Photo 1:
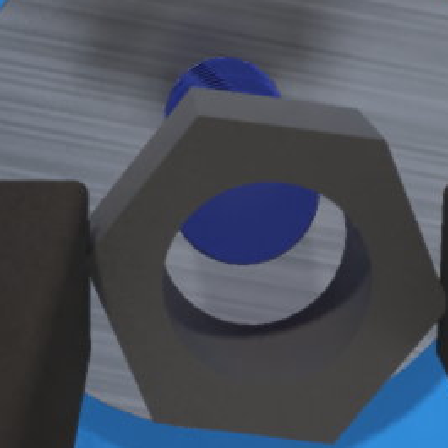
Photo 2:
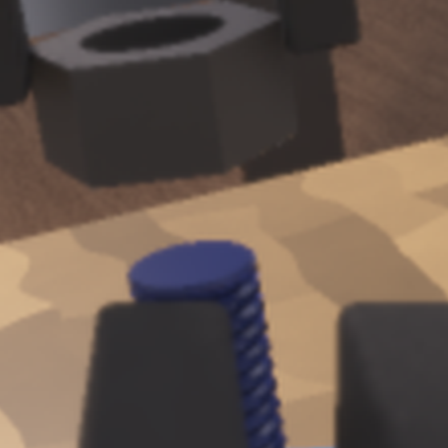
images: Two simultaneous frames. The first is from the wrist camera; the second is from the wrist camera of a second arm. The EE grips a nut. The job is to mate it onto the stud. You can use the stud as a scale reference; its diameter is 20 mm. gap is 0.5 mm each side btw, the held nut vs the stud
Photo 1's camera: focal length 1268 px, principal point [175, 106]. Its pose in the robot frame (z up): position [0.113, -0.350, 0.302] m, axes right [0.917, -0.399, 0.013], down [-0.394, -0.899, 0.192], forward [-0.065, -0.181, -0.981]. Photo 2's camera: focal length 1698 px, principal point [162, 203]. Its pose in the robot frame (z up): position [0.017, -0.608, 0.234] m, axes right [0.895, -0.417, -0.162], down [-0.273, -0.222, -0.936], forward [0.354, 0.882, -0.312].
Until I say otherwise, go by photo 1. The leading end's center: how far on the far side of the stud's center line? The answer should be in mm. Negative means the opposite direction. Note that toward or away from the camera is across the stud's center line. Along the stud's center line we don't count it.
0
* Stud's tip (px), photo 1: [244, 194]
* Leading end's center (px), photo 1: [252, 235]
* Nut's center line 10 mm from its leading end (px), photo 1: [261, 262]
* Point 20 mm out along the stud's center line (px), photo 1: [256, 240]
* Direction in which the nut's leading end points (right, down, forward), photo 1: [-0.03, -0.18, 0.98]
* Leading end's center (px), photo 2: [170, 148]
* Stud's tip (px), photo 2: [191, 262]
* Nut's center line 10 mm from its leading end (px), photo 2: [159, 80]
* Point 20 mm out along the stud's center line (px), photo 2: [169, 133]
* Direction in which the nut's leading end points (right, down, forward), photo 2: [0.15, 0.94, 0.30]
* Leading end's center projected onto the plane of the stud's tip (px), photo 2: [189, 263]
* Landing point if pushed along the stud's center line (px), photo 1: [242, 194]
